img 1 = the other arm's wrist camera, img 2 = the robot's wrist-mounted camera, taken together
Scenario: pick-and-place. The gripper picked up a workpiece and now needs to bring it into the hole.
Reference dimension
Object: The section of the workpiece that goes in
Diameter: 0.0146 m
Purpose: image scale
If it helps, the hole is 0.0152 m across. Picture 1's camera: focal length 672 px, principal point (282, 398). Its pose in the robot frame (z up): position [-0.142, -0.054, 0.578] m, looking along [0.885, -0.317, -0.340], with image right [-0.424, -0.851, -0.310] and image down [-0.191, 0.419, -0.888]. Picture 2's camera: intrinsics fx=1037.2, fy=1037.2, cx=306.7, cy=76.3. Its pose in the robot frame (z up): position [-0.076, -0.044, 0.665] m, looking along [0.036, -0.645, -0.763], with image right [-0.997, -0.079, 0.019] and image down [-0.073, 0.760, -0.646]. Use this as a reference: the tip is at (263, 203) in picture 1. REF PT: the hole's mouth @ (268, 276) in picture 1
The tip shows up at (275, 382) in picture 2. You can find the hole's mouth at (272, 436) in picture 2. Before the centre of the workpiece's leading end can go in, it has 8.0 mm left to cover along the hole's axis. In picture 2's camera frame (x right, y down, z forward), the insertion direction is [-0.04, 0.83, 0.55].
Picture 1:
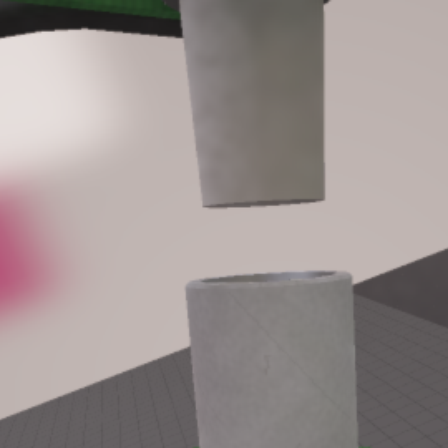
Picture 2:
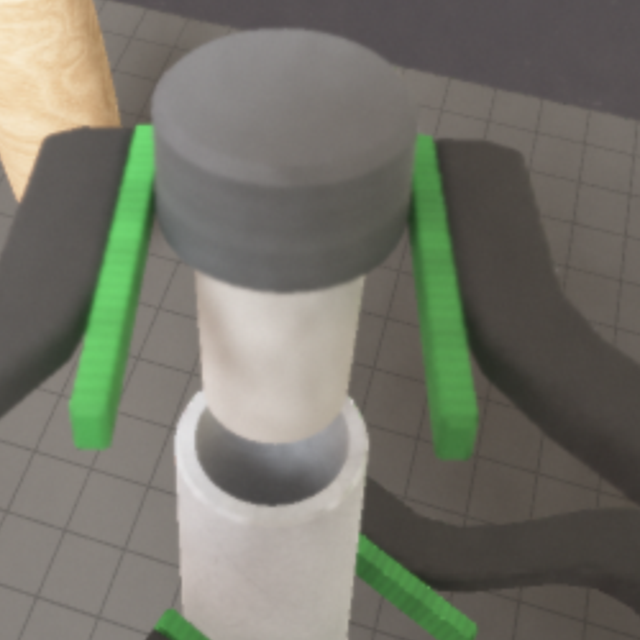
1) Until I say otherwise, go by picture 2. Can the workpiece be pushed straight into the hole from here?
Yes. It's lined up and straight, so slide it straight in.
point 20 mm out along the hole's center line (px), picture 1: (256, 86)
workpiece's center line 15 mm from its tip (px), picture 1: (255, 55)
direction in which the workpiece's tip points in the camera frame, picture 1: [0.06, 0.97, 0.24]
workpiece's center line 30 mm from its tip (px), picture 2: (285, 122)
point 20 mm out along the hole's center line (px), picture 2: (277, 289)
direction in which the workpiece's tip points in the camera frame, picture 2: [-0.04, 0.83, 0.55]
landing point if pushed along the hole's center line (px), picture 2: (273, 437)
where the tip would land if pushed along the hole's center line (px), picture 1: (268, 277)

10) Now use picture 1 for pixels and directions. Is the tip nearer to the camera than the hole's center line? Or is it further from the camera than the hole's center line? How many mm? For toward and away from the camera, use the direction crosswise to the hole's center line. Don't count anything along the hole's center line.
0 mm

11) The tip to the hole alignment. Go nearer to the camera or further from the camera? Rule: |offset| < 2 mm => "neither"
neither
